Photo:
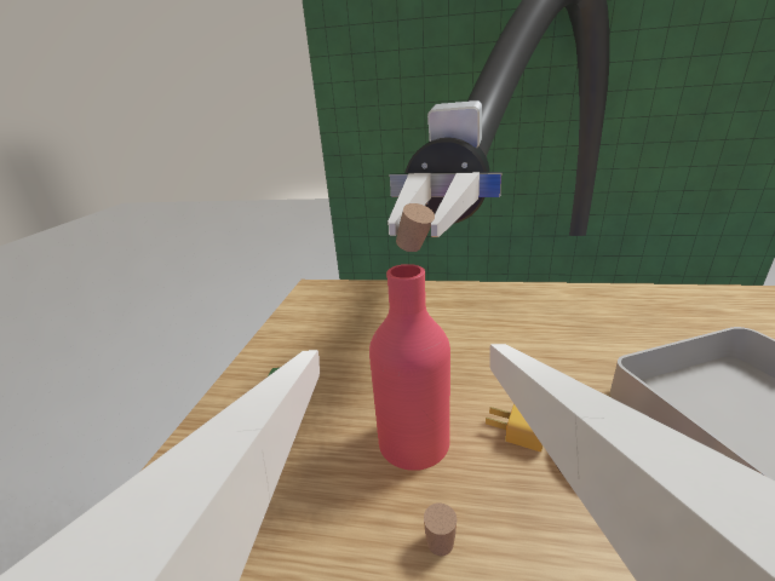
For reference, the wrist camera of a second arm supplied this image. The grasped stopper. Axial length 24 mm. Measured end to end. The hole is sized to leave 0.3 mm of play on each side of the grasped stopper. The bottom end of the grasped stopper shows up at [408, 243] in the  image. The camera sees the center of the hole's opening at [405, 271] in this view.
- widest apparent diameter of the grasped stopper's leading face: 25 px
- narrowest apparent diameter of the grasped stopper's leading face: 15 px
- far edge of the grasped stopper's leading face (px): [409, 235]
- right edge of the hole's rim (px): [421, 270]
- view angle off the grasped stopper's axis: 53°
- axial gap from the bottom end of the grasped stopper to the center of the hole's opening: 14 mm
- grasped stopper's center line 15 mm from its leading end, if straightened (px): [407, 220]
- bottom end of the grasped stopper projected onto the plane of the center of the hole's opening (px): [409, 264]
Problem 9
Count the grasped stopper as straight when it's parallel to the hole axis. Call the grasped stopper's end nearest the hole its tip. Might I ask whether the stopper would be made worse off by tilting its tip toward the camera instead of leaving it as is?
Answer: No
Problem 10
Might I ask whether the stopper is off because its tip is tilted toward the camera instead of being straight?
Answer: No
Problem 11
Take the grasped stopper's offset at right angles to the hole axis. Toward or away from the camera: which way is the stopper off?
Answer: Away from the camera
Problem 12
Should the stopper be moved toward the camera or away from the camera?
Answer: toward the camera
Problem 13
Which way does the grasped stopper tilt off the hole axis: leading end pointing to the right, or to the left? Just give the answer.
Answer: left
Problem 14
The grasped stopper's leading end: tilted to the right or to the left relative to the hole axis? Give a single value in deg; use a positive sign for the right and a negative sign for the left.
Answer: -17
